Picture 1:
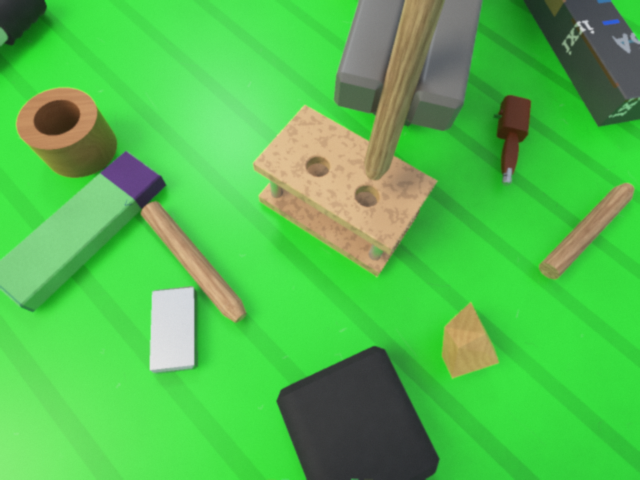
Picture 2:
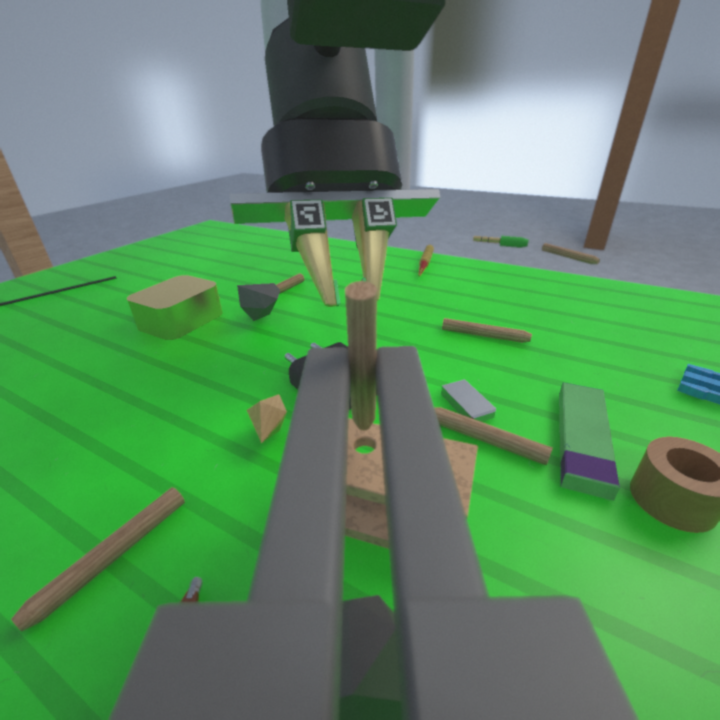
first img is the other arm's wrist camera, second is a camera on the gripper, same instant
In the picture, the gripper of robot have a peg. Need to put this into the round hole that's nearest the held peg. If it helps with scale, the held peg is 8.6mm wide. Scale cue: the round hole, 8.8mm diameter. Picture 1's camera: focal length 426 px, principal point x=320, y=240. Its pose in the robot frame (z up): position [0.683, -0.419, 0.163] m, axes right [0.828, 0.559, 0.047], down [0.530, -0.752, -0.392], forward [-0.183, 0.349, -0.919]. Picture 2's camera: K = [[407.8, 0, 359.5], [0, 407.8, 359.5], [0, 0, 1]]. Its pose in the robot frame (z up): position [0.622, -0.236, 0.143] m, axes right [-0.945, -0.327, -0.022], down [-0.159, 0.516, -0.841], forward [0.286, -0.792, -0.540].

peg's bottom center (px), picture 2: x=363, y=424
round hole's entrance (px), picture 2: x=364, y=444
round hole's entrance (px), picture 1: x=367, y=195
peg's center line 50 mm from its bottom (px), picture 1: x=416, y=29
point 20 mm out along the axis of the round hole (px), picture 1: x=377, y=164
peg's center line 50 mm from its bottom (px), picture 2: x=361, y=318
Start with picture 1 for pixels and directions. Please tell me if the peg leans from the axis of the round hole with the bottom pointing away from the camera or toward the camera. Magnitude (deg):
toward, 12°
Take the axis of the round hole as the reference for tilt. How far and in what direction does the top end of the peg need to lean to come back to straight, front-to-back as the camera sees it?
12° toward the camera
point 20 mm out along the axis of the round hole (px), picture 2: x=363, y=403
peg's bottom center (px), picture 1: x=373, y=174
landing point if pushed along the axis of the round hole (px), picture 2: x=364, y=447
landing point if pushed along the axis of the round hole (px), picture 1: x=368, y=191
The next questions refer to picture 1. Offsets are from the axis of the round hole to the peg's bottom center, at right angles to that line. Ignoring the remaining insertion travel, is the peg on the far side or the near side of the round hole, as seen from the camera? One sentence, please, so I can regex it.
It is on the far side.
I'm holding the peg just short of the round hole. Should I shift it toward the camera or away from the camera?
I should shift it toward the camera.
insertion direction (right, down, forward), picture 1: [-0.05, 0.39, 0.92]
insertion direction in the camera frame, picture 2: [0.02, 0.84, 0.54]
